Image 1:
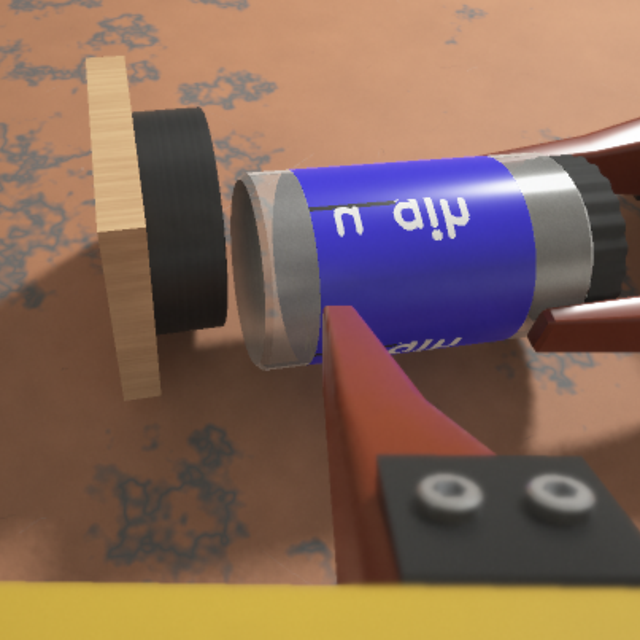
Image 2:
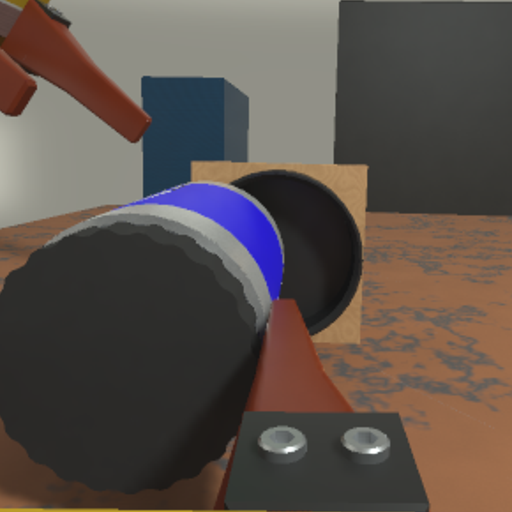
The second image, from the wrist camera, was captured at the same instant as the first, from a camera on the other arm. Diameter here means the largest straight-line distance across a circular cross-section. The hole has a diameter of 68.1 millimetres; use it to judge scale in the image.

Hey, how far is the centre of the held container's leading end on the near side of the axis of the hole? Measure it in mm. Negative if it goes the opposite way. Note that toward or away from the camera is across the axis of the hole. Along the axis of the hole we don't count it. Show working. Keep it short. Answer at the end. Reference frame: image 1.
Leading end at (246, 271), hole at (210, 217)
Gap along the axis ≈ 7.5 mm
Pushed straight in, it lands at (223, 274)
Its miss has a component of 6.2 px to the near side
Scale that way ≈ 0.32 px/mm
Offset = 6.2 / 0.32 = 19.4 mm
Answer: +19.4

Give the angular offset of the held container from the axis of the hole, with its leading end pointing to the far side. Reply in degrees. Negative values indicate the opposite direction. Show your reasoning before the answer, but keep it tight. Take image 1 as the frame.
Leading end at (246, 271)
50 mm back along its center line: (393, 257)
If it were straight, that would be at (394, 254)
The difference has a component of 1.1 px to the far side
At about 1.01 px/mm, that's 1.1 / 1.01 = 1.1 mm
Its rear end leans asin(1.1 / 50) = 1° that way, so its leading end points to the near side
Answer: -1

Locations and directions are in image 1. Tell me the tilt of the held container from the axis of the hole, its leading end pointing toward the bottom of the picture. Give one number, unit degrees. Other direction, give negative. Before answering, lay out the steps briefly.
Leading end at (246, 271)
50 mm back along its center line: (393, 257)
If it were straight, that would be at (394, 254)
The difference has a component of 3.0 px toward the bottom of the picture
At about 3.01 px/mm, that's 3.0 / 3.01 = 1.0 mm
Its rear end leans asin(1.0 / 50) = 1° that way, so its leading end points toward the top of the picture
Answer: -1

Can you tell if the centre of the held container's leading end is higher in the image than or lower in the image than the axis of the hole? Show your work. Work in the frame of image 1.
Leading end at (246, 271), hole at (210, 217)
Gap along the axis ≈ 7.5 mm
Pushed straight in, it lands at (223, 274)
Its miss has a component of 58.1 px toward the bottom of the picture
Scale that way ≈ 3.03 px/mm
Offset = 58.1 / 3.03 = 19.2 mm
Answer: lower

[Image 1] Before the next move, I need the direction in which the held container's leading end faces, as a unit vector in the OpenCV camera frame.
[-0.97, 0.09, -0.21]

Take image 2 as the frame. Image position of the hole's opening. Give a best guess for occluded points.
(275, 259)

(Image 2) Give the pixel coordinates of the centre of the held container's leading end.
(208, 257)

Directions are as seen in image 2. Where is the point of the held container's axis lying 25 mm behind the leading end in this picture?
(196, 270)

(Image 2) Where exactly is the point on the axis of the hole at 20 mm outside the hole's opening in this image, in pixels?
(272, 268)

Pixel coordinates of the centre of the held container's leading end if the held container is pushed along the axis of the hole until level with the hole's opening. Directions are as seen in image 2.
(211, 253)
